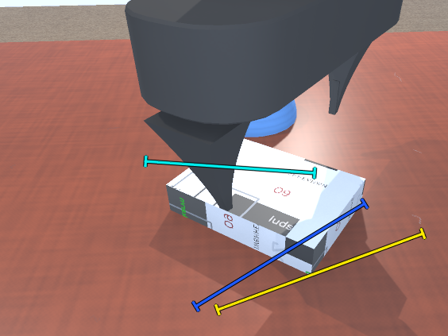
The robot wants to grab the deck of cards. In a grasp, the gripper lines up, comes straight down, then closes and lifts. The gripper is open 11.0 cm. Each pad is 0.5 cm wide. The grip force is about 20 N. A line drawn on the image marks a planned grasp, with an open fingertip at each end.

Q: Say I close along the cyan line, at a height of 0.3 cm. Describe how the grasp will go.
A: It slips out as the fingers close.
